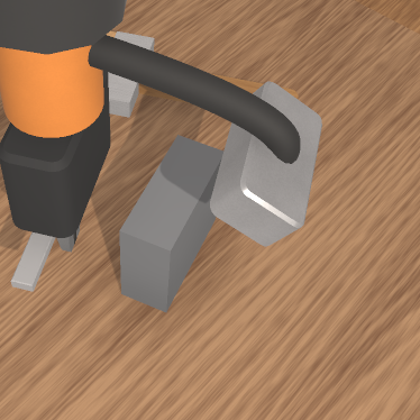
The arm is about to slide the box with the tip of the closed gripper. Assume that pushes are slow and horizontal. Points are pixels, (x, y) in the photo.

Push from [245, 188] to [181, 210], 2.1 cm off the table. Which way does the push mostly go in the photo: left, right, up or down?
left

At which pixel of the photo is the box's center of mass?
[172, 224]

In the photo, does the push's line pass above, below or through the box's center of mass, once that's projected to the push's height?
Above it

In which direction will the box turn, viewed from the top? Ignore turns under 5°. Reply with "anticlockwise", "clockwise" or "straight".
anticlockwise
